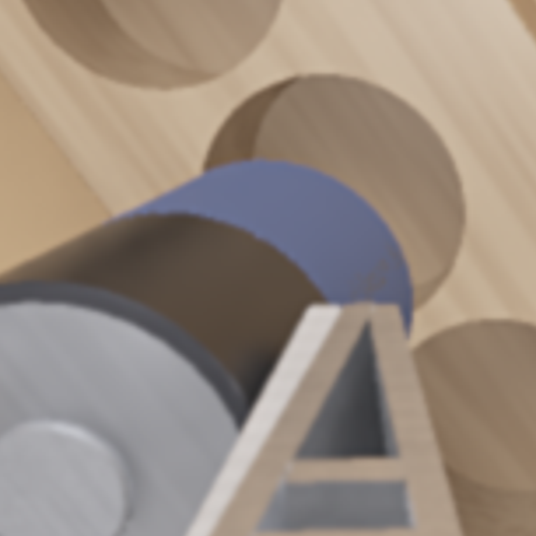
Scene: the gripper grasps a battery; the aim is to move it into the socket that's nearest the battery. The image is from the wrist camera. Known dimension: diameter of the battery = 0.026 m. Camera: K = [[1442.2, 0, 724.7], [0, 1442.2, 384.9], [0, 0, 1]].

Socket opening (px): [333, 207]
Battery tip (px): [276, 296]
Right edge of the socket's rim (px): [465, 206]
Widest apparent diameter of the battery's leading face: 284 px
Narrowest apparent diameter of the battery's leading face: 258 px
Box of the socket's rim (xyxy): [199, 74, 465, 334]
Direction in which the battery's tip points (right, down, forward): [-0.03, -0.29, 0.96]
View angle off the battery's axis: 20°
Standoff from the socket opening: 24 mm
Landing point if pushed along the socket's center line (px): [334, 245]
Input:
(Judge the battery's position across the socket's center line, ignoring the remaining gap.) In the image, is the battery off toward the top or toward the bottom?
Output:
Bottom
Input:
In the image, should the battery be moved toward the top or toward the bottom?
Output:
Top
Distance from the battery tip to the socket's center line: 4 mm
